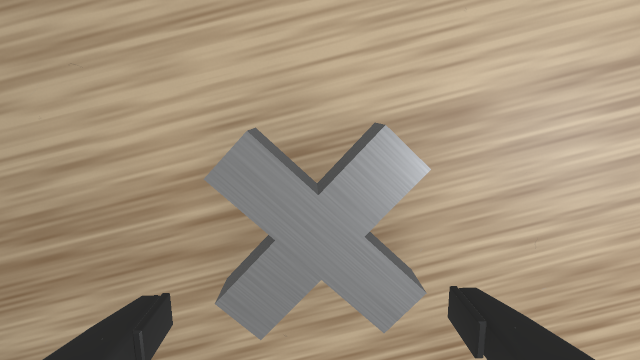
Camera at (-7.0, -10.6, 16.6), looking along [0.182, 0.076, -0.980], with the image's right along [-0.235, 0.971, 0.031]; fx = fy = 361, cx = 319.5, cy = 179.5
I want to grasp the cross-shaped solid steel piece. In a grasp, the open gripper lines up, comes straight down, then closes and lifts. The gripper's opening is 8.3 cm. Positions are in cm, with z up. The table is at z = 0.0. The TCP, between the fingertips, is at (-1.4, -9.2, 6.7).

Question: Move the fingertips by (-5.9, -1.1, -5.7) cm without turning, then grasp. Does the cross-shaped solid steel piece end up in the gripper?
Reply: No

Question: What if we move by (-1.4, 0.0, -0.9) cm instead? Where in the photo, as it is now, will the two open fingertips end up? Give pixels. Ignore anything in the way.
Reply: (189, 253) and (450, 248)

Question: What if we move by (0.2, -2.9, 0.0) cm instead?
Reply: (73, 295) and (355, 288)
